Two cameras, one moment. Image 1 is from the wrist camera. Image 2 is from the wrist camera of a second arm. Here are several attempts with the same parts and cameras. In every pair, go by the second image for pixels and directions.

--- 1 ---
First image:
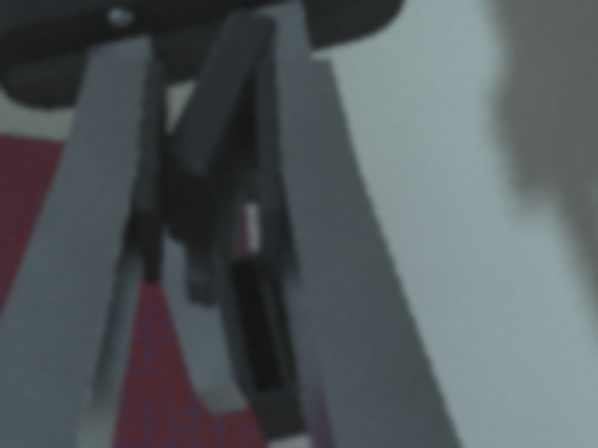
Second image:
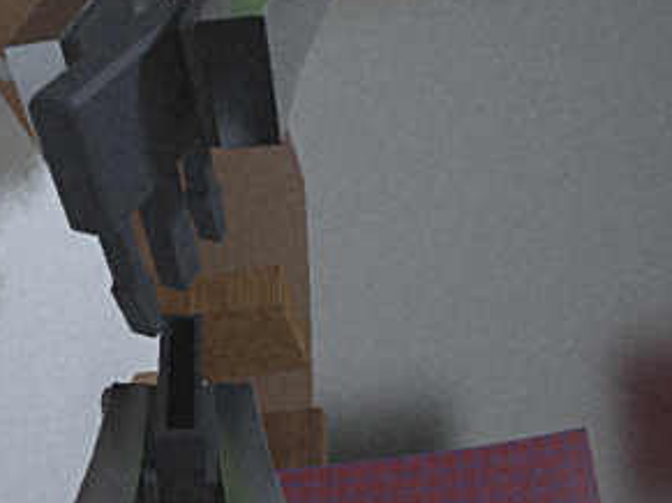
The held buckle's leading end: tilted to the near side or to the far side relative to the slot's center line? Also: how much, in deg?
3° to the far side

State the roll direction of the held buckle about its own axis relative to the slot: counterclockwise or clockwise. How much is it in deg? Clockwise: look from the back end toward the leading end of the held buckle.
28° clockwise

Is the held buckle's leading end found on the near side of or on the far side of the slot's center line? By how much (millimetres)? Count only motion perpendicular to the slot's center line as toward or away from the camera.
4 mm to the near side

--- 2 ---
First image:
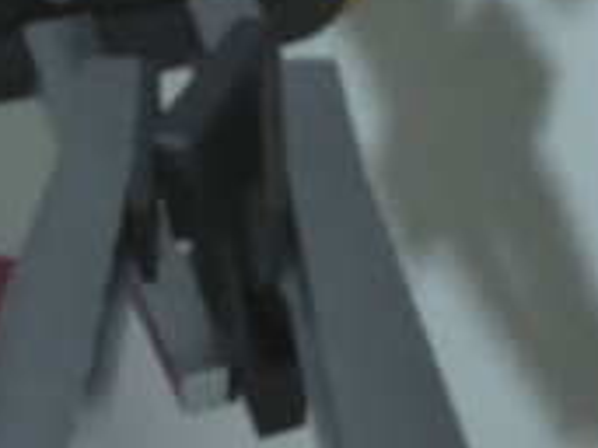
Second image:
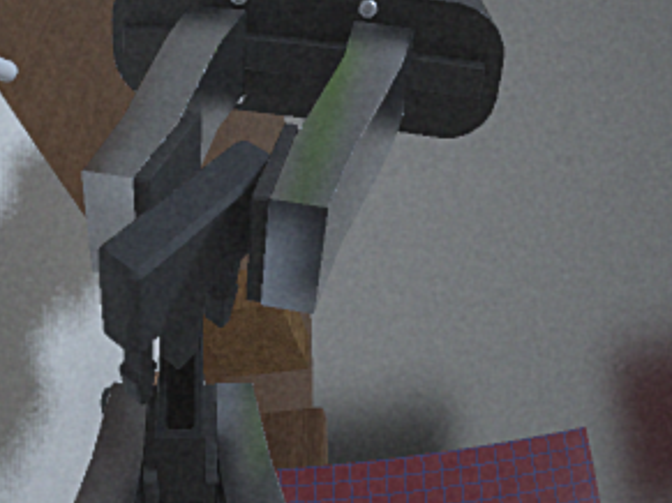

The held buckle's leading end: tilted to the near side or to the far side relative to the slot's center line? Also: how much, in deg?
13° to the far side

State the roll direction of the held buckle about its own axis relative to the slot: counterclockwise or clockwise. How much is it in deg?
39° clockwise

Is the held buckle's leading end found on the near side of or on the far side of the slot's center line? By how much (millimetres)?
0 mm

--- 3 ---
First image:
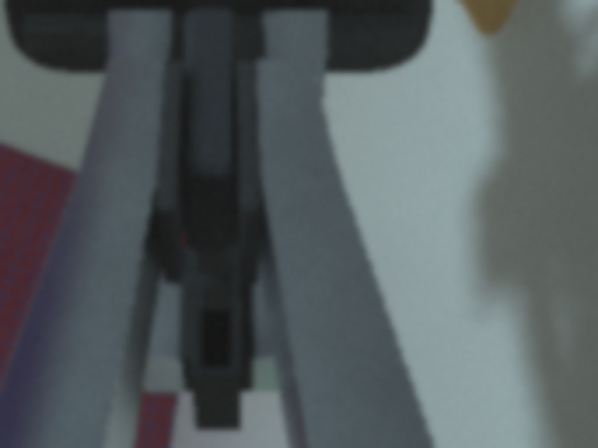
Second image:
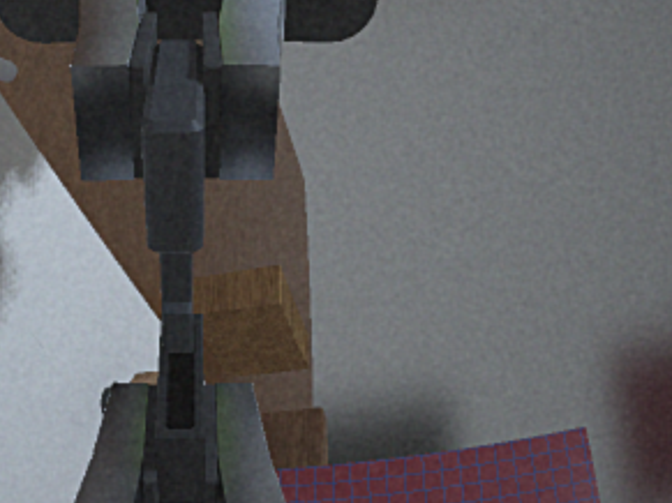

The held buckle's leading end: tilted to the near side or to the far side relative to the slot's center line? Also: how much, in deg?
0°

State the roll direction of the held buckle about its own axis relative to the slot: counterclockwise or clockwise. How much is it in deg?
0°

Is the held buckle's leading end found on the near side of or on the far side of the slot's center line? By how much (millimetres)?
0 mm

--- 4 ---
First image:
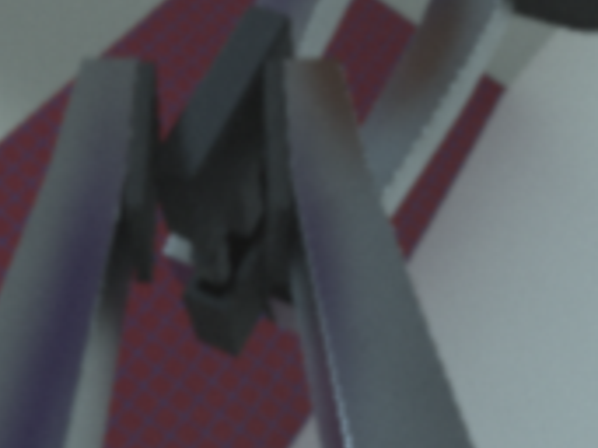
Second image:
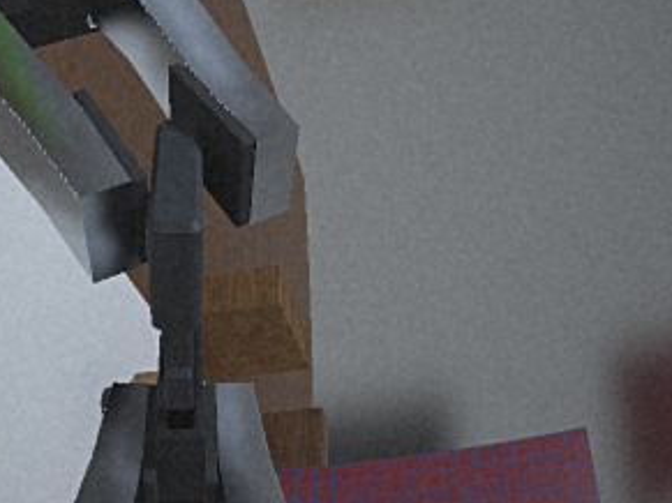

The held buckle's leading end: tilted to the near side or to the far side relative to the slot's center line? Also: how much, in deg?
0°

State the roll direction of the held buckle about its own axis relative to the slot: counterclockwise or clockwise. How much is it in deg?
0°

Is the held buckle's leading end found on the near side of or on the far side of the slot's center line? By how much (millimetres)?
0 mm

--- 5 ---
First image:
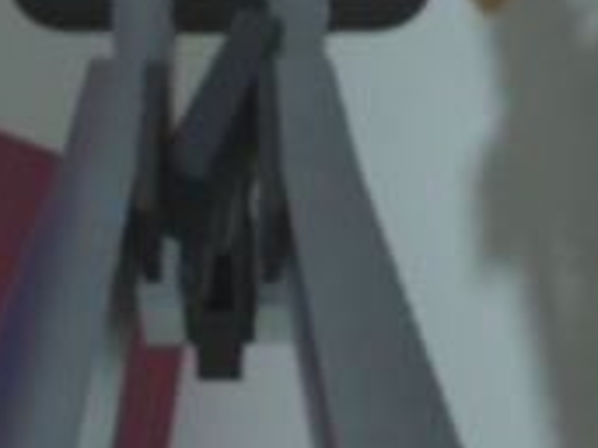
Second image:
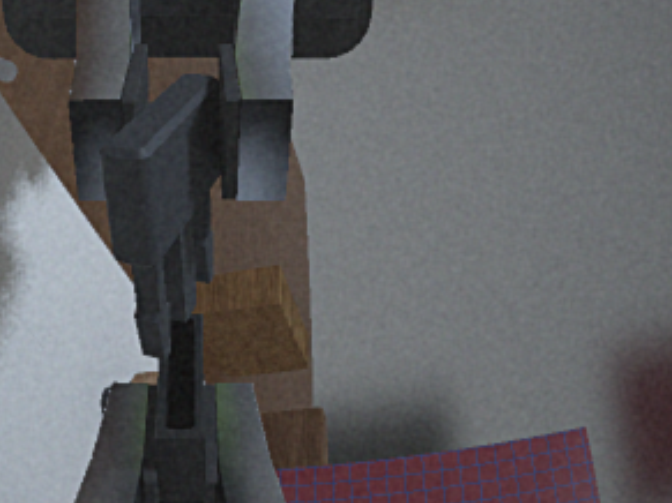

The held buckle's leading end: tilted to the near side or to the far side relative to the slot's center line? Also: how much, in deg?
2° to the near side

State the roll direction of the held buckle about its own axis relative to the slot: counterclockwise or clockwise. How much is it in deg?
21° clockwise

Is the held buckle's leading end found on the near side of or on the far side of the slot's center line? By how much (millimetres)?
5 mm to the far side

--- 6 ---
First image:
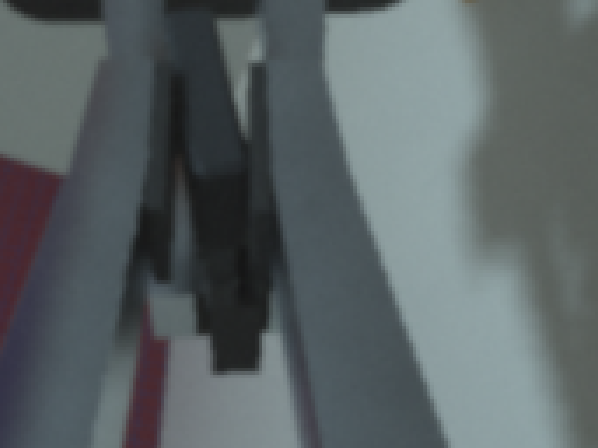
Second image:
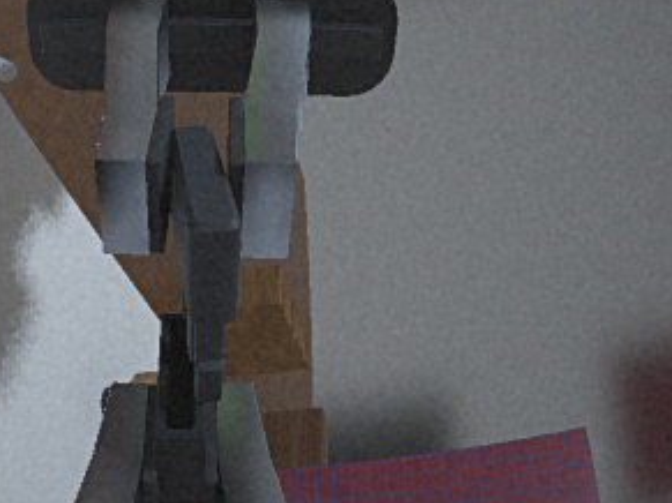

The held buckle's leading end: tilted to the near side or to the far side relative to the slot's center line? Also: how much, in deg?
0°

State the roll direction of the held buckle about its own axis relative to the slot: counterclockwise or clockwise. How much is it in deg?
7° counterclockwise

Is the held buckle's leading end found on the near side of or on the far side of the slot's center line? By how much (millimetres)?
4 mm to the far side
